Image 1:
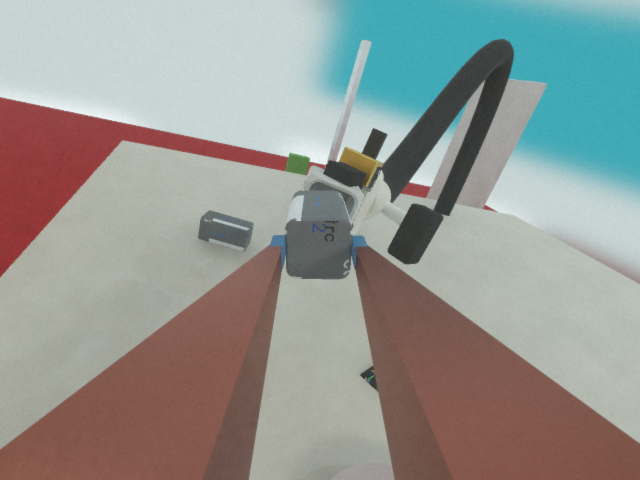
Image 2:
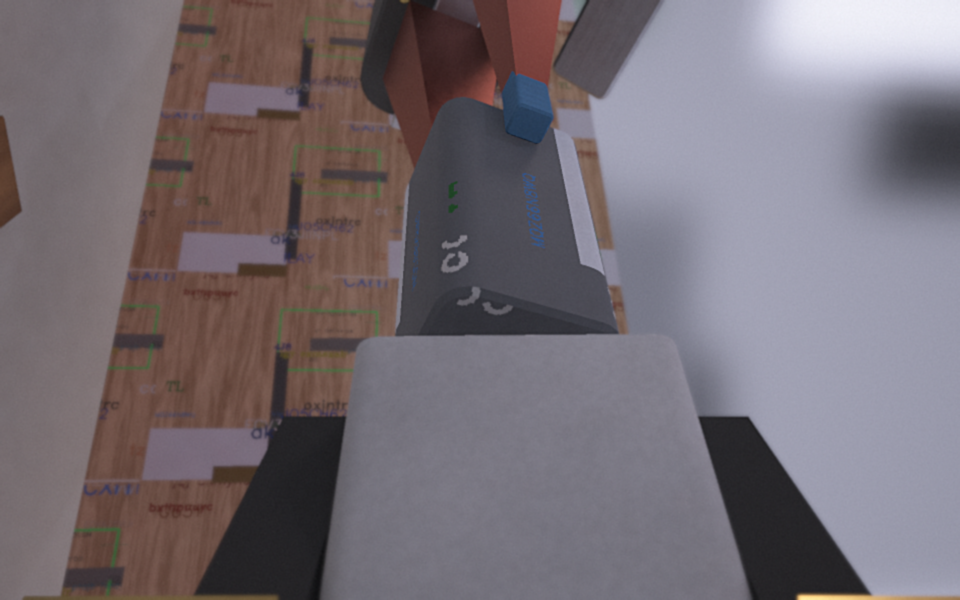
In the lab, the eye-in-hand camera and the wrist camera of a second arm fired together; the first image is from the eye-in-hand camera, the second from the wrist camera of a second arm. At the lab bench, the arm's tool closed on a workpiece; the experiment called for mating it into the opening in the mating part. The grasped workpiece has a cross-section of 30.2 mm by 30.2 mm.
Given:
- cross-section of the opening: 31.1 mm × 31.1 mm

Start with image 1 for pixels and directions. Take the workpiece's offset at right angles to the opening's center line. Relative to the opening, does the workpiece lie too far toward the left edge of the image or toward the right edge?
It lies too far toward the left edge.

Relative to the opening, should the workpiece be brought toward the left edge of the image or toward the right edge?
It should be brought toward the right edge.

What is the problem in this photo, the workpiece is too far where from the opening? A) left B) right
A

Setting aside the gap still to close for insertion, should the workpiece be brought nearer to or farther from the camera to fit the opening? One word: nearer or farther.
farther

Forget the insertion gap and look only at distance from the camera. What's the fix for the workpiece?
Move it away from the camera.

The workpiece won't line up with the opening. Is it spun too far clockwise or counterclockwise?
It's spun 22.2° too far counterclockwise.

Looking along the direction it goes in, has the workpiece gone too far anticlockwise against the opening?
Yes

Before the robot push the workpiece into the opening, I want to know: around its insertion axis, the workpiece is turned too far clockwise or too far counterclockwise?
Too far counterclockwise
